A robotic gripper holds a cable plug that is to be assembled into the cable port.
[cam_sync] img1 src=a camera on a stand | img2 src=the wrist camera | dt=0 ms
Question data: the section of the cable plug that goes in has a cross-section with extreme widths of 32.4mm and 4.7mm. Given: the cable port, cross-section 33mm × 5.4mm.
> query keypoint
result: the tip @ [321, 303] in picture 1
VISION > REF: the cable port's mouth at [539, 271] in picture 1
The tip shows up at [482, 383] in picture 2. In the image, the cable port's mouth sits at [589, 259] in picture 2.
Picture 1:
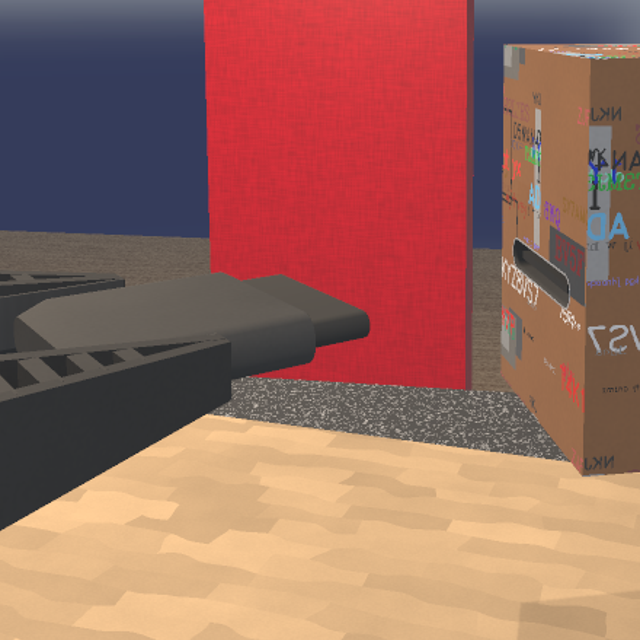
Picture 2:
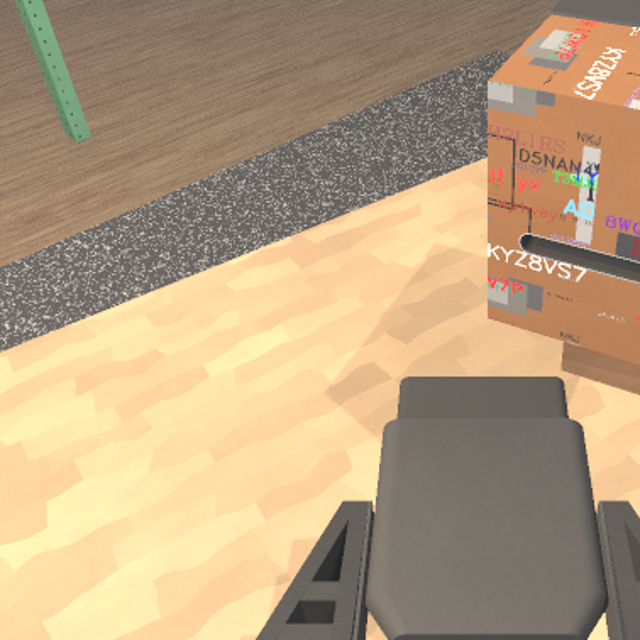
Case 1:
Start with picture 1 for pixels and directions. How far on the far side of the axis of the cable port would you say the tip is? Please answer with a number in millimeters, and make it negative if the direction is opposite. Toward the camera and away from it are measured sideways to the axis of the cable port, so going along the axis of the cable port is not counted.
10.8

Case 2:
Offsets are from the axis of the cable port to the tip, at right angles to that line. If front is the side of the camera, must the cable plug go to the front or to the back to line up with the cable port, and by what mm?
To the front, 10.8 mm.

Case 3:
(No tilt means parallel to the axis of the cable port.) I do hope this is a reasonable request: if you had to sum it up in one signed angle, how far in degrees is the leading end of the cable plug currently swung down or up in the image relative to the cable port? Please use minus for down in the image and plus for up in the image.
+6.2°

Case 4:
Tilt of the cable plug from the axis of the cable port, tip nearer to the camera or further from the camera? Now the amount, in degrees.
24.0 degrees further

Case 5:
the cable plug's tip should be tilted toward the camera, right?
yes

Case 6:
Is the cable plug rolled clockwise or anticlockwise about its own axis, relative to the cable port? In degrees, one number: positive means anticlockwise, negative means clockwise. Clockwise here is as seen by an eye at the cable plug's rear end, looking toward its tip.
-0.9
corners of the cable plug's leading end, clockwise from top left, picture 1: [278, 272], [370, 312], [370, 339], [278, 296]
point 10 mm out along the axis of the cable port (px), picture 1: [484, 273]
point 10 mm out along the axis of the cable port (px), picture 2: [574, 286]
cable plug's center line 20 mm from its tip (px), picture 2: [484, 469]
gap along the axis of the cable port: 37.8 mm
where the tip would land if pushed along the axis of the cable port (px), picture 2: [547, 270]
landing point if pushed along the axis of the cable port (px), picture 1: [523, 292]

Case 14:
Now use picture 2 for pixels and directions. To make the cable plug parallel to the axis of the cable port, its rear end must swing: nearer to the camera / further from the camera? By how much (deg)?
8.3 degrees further
